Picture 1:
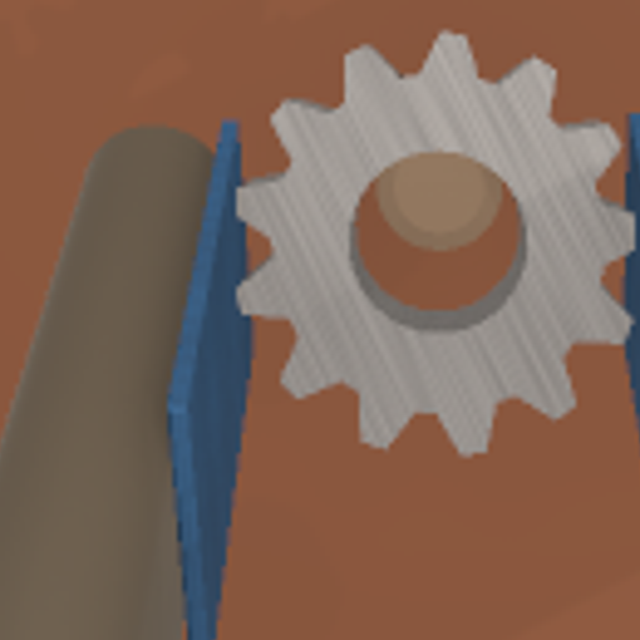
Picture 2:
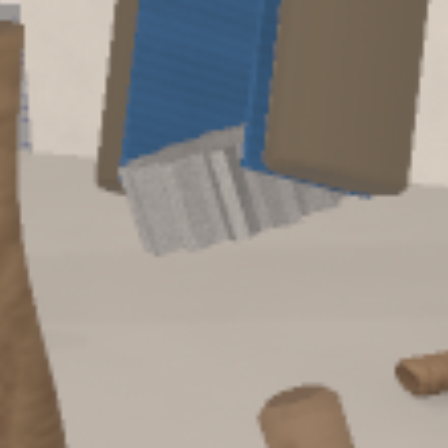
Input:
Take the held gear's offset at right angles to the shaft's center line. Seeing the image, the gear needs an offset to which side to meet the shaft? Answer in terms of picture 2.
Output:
The left

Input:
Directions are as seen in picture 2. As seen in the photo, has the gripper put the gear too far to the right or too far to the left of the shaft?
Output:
It has put it too far to the right.

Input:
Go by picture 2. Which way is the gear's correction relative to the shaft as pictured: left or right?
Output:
Left
